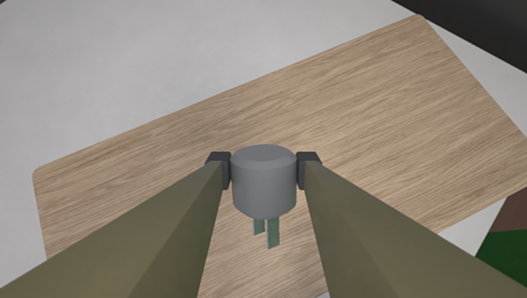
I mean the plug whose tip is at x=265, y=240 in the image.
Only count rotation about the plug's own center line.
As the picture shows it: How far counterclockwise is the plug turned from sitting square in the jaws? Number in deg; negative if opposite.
31
